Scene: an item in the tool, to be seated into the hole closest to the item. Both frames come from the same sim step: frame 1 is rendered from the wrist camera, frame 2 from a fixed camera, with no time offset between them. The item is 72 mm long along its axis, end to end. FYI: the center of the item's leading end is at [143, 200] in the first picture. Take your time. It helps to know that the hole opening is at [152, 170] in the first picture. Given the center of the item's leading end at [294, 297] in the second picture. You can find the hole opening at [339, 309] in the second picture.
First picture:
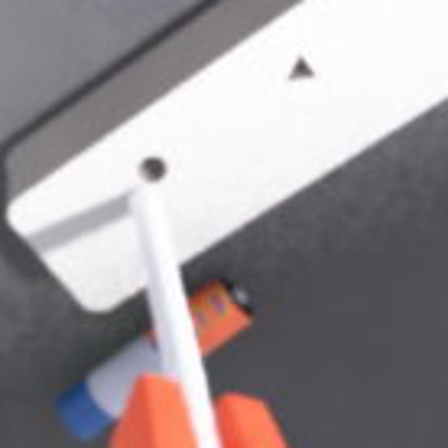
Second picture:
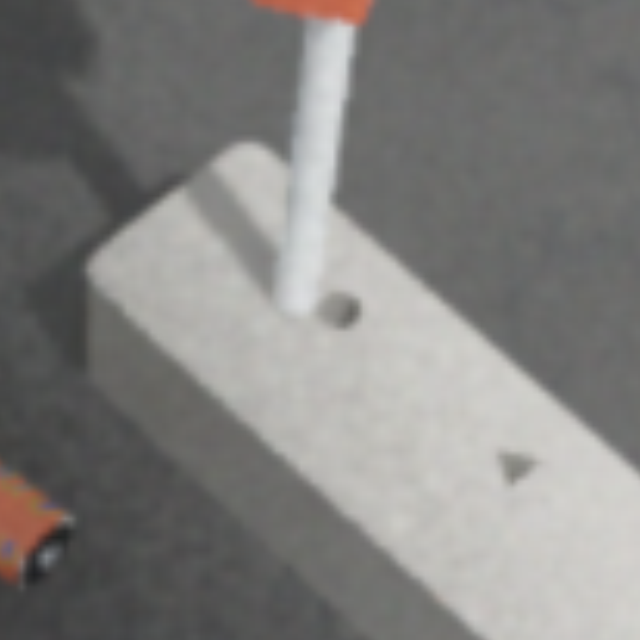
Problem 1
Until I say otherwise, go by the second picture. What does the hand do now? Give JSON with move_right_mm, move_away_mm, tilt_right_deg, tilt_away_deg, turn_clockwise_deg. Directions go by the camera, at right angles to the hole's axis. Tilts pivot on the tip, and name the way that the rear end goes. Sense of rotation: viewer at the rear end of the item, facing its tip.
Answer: {"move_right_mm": 5.4, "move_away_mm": -0.3, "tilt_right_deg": -2, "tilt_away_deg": 0, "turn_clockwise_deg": 0}
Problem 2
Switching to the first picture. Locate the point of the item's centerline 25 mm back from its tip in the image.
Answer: [160, 272]
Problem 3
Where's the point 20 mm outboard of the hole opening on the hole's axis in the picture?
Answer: [165, 226]
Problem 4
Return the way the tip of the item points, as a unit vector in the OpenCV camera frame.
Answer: [0.05, -0.45, 0.89]
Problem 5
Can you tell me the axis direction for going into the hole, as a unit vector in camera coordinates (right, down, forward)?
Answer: [0.05, -0.47, 0.88]
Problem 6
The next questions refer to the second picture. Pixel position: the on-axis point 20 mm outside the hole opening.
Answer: [349, 208]
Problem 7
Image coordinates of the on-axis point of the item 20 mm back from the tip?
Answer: [308, 195]
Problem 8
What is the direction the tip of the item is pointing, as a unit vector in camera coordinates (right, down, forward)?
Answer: [0.01, 0.38, 0.93]
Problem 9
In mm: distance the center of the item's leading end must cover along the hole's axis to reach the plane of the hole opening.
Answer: 1.3 mm
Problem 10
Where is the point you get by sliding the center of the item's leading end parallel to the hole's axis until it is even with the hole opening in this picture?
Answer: [294, 303]
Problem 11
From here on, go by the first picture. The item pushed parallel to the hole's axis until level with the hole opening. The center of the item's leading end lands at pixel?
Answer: [143, 196]
